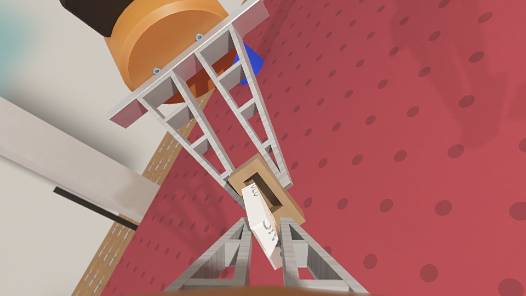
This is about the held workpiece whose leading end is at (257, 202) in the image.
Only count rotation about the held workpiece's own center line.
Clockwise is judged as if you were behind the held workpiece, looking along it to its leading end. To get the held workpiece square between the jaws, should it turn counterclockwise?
no

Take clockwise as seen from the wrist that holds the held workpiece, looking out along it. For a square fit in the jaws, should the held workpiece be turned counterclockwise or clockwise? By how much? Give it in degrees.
clockwise, 27.2°

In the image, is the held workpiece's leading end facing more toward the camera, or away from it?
away
